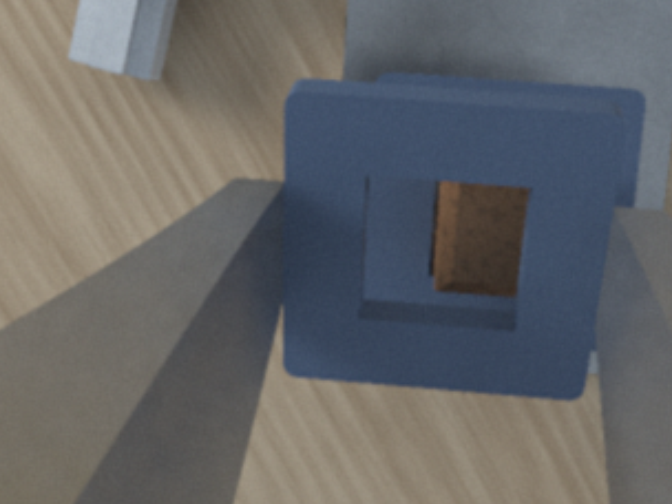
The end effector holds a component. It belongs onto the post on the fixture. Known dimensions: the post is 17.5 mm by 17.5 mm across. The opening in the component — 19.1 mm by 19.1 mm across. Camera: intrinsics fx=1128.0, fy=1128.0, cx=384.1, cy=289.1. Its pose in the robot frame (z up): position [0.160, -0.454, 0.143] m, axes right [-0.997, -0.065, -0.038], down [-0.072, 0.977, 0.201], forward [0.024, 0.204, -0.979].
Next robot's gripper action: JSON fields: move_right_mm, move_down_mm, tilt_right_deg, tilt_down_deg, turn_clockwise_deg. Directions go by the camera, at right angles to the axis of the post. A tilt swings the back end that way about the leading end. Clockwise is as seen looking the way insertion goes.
{"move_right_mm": 8.3, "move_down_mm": 0.7, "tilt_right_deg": 3, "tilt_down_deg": -17, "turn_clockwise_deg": 0}

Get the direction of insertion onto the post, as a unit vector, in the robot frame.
[0.00, 0.00, -1.00]

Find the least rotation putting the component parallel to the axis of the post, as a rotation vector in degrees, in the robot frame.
[17, -2, 0]

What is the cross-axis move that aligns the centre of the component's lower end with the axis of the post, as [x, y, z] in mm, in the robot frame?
[-8.3, 0.1, 0.0]

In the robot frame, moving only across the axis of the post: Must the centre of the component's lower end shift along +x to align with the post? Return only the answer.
no
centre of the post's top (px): [507, 233]
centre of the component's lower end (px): [444, 237]
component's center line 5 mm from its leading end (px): [442, 255]
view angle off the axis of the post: 10°
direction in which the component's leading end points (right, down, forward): [0.08, -0.48, 0.87]

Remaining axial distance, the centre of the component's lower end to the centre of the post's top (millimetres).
Can't tell exactly when looking along the axis: roughly 1 to 16 mm. A look from the side would help.
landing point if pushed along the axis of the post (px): [443, 227]
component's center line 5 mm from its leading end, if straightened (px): [444, 243]
